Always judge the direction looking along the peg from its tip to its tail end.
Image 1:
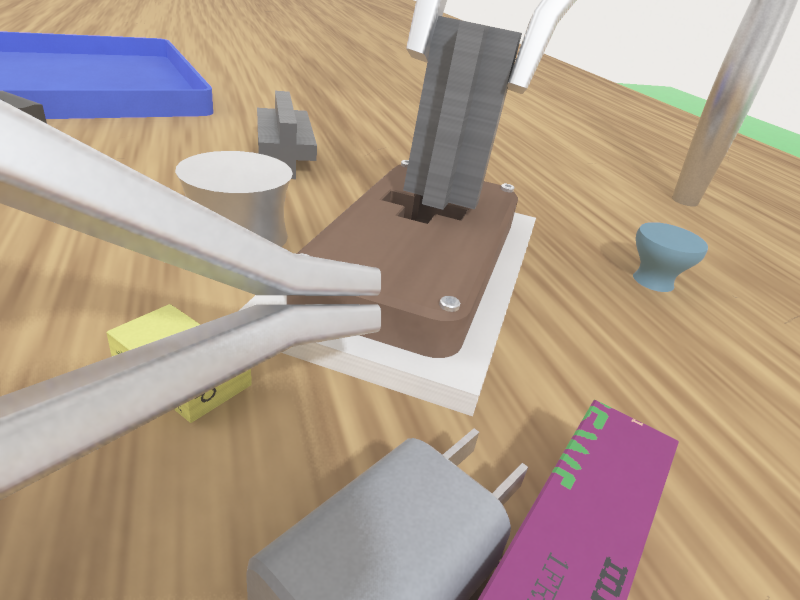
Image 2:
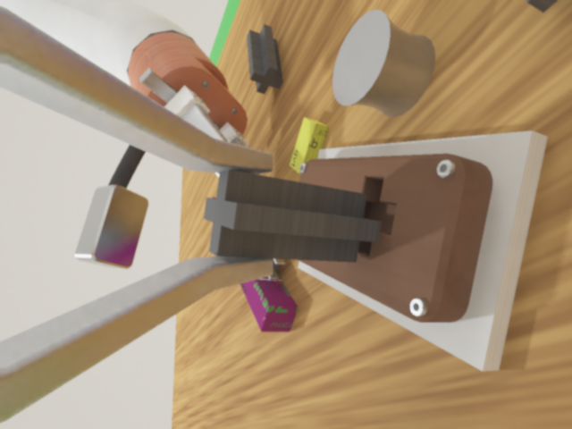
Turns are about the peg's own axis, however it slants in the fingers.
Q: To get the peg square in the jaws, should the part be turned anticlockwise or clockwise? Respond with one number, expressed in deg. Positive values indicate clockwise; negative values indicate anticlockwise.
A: +6
